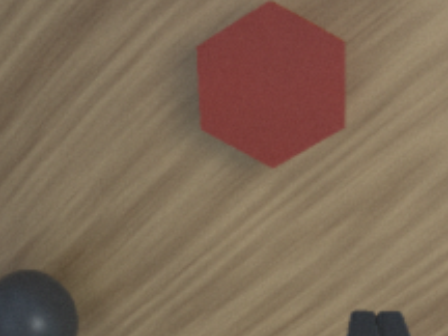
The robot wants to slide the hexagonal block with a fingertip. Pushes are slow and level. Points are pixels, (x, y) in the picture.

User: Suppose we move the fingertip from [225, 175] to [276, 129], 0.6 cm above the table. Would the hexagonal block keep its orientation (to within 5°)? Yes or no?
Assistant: No
